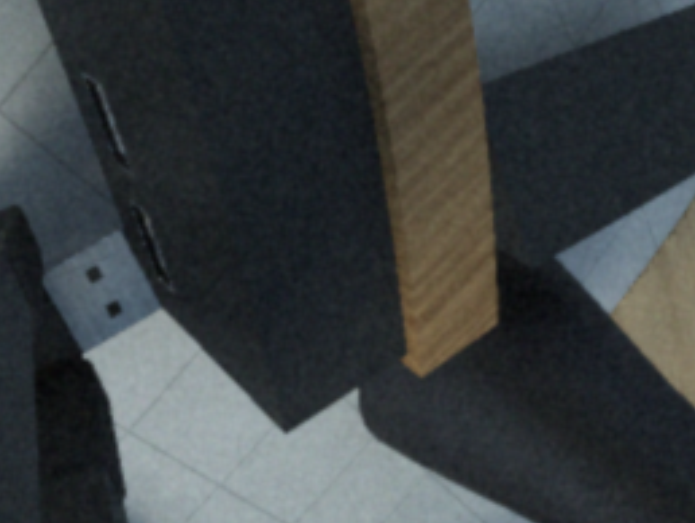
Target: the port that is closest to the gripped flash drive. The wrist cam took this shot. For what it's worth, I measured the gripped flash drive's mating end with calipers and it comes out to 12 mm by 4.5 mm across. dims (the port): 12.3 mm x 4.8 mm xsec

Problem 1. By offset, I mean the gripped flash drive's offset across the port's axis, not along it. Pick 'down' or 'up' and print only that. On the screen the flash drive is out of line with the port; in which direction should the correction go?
up
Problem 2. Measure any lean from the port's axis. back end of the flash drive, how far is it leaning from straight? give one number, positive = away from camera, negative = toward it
+8°
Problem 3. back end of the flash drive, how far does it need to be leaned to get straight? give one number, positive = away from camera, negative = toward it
-8°
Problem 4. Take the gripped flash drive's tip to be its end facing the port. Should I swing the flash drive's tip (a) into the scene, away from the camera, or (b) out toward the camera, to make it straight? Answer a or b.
a
